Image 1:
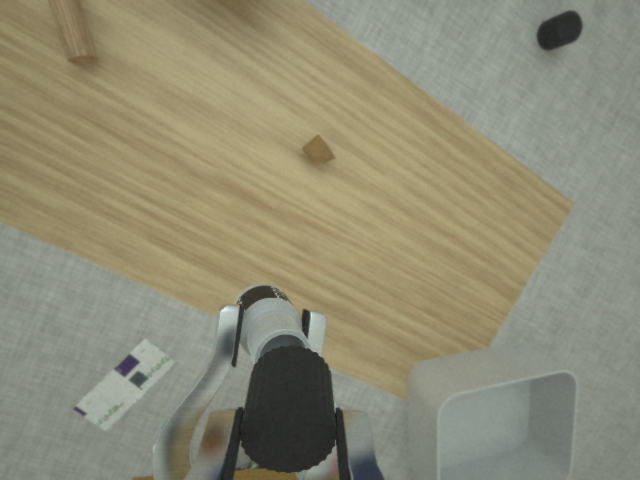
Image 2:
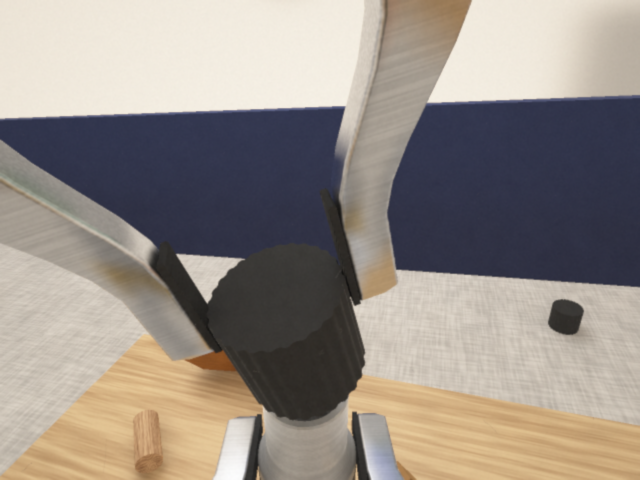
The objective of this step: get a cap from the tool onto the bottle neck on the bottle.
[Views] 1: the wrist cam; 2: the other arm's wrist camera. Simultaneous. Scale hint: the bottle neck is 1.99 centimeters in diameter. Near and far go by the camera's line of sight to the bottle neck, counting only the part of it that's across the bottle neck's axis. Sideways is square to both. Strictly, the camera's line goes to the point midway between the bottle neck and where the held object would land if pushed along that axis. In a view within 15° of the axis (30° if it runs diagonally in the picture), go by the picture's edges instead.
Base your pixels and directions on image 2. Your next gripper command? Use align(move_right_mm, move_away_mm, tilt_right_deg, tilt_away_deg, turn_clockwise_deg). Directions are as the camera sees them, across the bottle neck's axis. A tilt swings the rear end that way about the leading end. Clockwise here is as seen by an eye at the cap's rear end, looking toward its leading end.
align(-0.4, 2.0, 14, 12, 0)
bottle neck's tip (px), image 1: (283, 357)
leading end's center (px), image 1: (291, 379)
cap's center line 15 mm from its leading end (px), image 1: (289, 416)
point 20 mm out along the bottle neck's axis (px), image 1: (298, 389)
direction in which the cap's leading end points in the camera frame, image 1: [-0.04, -0.34, 0.94]
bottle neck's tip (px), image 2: (305, 390)
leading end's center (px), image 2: (306, 360)
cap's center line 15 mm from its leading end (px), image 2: (286, 316)
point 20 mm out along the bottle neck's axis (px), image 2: (303, 320)
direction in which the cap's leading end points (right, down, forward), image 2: [0.23, 0.75, 0.62]
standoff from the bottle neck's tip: 10.9 mm
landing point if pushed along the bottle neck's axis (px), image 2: (307, 397)
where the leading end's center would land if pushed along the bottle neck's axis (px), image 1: (283, 362)
